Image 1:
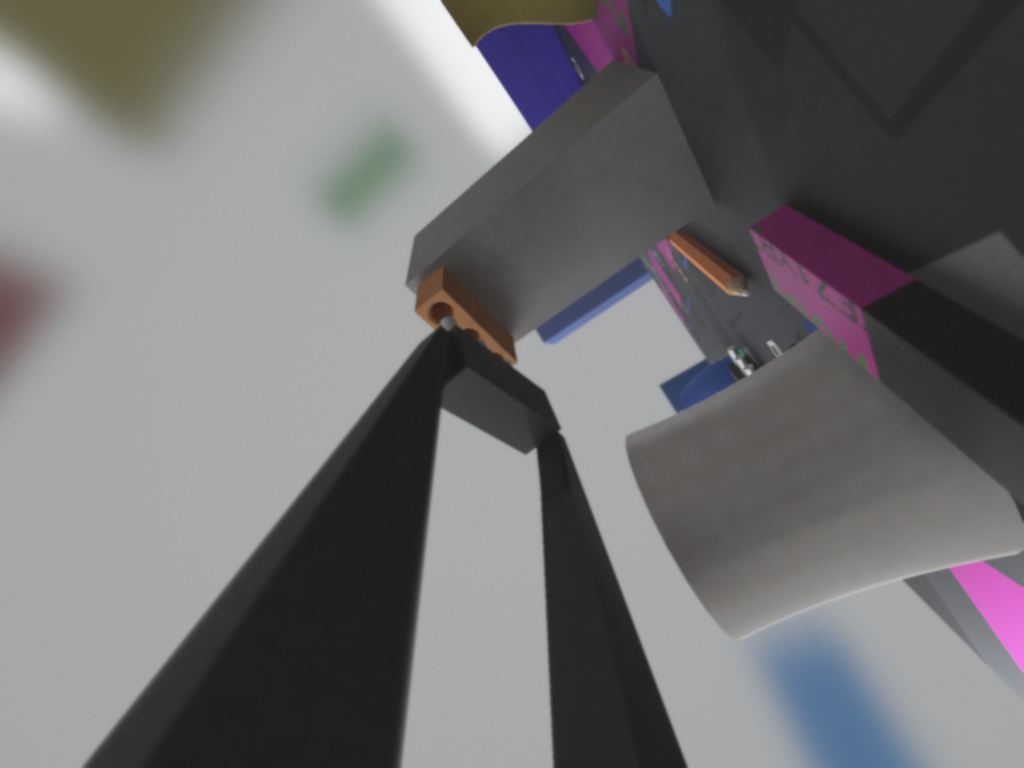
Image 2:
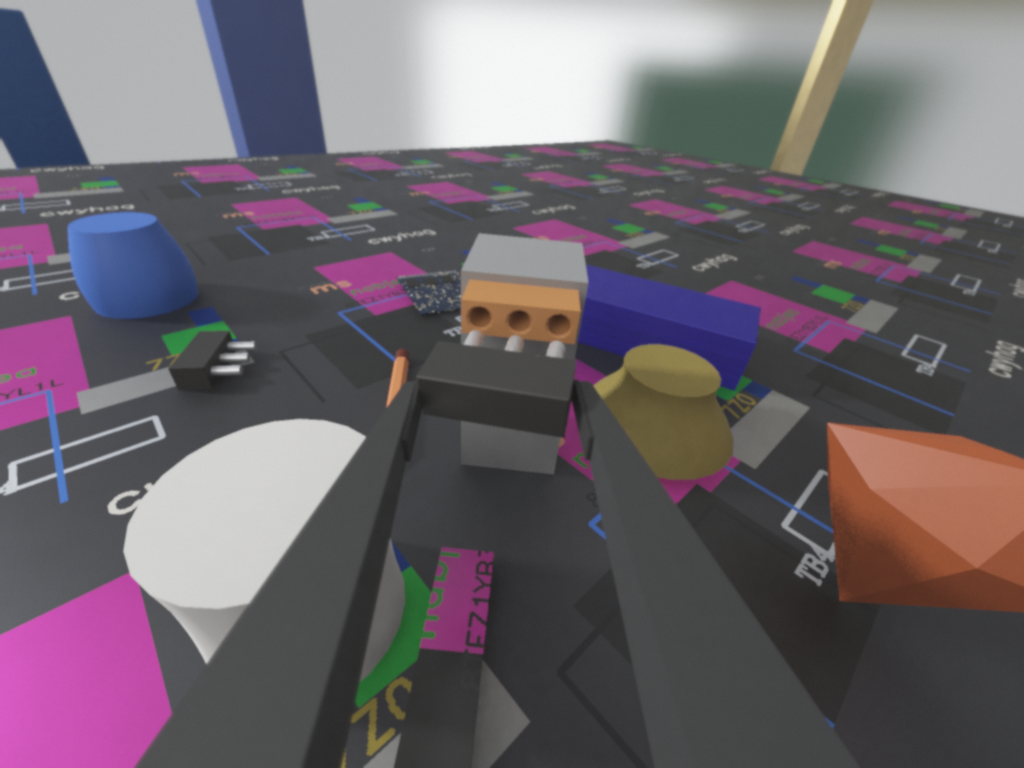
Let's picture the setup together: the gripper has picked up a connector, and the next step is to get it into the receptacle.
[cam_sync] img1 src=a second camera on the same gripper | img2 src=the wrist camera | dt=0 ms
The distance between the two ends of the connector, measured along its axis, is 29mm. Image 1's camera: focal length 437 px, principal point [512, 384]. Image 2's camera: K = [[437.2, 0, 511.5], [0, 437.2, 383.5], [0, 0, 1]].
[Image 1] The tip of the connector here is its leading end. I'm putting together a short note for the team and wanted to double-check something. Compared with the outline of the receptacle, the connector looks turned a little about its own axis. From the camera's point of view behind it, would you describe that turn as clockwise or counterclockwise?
Counterclockwise
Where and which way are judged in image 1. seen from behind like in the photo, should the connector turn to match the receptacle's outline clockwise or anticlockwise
clockwise
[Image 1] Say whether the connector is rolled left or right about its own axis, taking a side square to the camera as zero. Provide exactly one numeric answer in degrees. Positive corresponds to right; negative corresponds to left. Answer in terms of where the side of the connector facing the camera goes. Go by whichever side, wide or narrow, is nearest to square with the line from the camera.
-30
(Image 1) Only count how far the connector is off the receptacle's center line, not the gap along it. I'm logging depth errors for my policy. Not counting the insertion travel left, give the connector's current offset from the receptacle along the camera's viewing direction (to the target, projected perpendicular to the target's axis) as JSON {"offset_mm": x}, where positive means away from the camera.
{"offset_mm": -2}
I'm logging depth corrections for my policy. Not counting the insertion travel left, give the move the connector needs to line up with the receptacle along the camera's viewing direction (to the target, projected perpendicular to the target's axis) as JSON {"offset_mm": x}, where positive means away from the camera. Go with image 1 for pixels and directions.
{"offset_mm": 2}
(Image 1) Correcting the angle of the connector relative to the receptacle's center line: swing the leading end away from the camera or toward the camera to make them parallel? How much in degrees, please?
3 deg away
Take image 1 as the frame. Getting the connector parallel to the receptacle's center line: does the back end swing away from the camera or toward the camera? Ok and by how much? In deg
3 deg toward
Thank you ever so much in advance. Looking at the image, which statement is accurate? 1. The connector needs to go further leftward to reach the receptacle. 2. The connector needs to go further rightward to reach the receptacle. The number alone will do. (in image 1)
1
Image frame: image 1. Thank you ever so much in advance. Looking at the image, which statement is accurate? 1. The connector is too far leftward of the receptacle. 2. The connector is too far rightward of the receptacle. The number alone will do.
2
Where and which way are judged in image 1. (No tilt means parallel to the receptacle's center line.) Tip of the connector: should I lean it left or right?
Right.
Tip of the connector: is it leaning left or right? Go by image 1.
Left.
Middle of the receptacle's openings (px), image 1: [468, 338]
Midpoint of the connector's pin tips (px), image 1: [477, 345]
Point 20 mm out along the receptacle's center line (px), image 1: [470, 380]
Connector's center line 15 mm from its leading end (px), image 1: [488, 379]
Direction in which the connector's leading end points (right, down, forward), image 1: [-0.25, -0.67, 0.70]
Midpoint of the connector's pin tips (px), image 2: [516, 342]
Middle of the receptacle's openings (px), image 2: [519, 322]
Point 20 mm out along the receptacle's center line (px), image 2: [514, 357]
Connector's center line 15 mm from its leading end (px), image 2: [504, 373]
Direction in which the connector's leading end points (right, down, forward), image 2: [0.22, -0.63, 0.75]
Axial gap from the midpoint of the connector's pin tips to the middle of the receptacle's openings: 6 mm
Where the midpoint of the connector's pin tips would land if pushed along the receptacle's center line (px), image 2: [517, 331]
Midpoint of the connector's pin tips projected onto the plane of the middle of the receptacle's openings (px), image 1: [477, 333]
